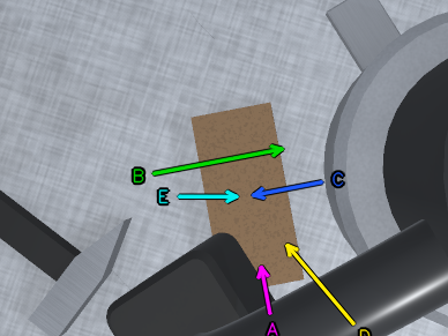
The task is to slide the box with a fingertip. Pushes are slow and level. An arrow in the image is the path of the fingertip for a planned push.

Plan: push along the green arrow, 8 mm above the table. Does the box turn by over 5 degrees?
Yes
